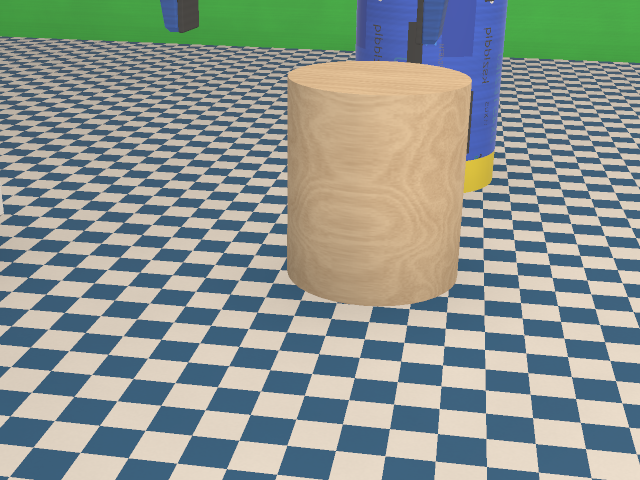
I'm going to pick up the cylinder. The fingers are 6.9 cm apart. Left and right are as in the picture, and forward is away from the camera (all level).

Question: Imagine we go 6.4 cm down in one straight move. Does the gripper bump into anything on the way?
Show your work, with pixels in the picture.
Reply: Path of the gripper's tip: (302, 35) to (300, 237)
Height above the table: 8.6 cm to 2.1 cm
After 1.8 cm, a finger hits the cylinder at (418, 97).
Answer: Yes.
